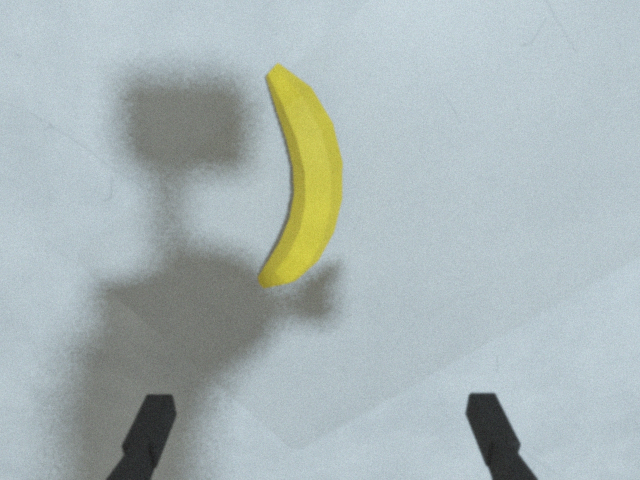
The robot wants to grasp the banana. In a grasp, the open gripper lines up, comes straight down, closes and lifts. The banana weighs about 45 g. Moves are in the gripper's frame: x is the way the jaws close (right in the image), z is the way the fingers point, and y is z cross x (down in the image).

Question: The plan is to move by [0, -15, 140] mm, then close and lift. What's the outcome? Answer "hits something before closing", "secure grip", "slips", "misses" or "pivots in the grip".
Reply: secure grip

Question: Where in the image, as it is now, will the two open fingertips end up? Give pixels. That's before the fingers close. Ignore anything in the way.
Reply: [247, 193] and [390, 192]
